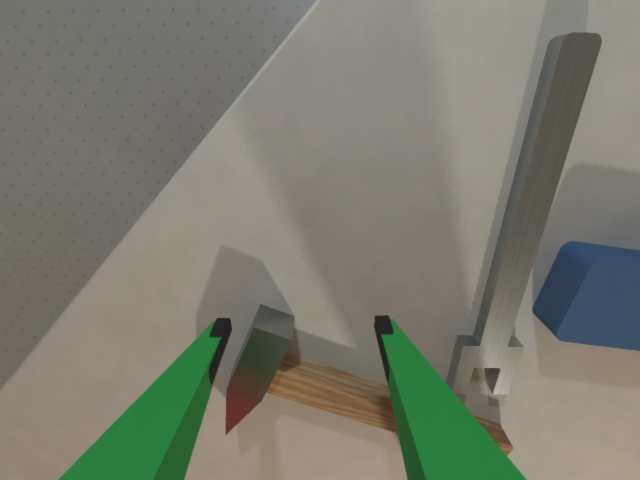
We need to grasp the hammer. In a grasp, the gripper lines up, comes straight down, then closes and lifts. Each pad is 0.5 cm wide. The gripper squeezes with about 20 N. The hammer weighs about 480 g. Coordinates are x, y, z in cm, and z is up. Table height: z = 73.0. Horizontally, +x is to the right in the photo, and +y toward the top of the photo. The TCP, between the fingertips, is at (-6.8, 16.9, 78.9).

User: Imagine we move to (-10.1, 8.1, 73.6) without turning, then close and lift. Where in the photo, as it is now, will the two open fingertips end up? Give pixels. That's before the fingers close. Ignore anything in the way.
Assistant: (216, 375) and (312, 373)

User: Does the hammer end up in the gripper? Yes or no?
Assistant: No
